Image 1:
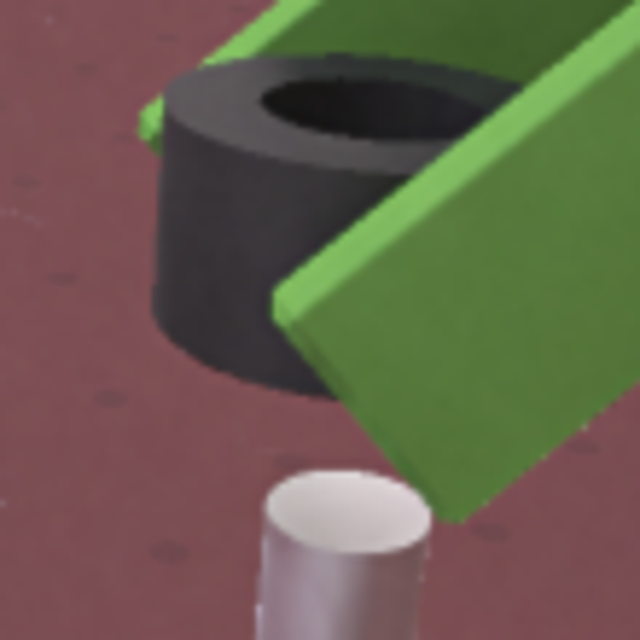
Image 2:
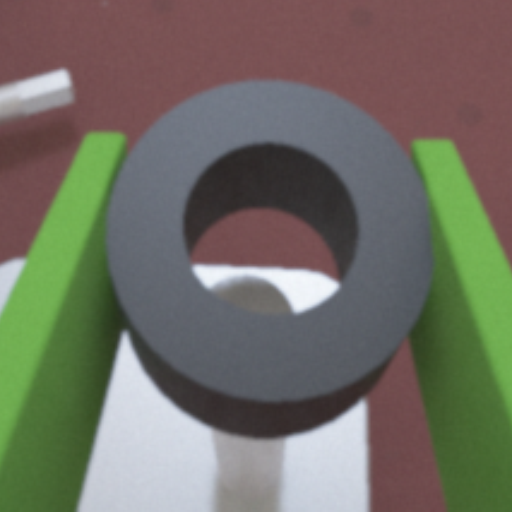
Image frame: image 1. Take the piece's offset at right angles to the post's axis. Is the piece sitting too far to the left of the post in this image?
Yes
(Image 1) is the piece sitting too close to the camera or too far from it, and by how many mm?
too far from the camera, 2 mm
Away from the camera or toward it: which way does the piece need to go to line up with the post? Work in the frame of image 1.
toward
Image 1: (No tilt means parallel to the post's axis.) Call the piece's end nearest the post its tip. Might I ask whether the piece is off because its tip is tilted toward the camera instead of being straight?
Yes
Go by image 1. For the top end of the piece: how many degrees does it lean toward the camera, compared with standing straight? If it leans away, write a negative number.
-3°
